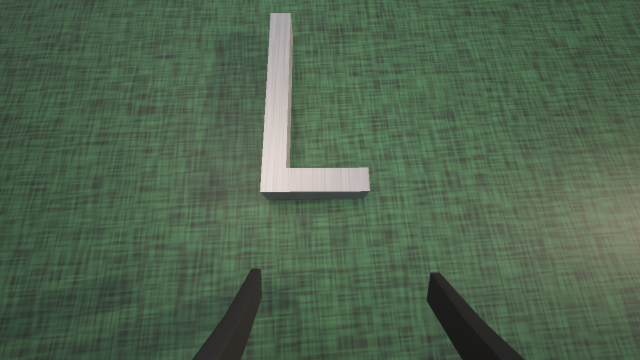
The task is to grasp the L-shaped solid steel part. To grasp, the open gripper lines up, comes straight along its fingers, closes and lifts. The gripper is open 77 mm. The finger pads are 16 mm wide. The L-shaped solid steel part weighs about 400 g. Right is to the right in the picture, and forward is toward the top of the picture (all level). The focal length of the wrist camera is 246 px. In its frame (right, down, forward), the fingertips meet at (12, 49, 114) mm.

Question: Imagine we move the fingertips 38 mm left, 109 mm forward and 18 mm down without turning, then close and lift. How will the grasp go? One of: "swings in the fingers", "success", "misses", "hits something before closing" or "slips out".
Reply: success

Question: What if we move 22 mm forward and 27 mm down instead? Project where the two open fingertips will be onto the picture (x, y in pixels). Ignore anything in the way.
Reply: (273, 238) and (403, 241)

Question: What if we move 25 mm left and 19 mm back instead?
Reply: (200, 330) and (376, 333)
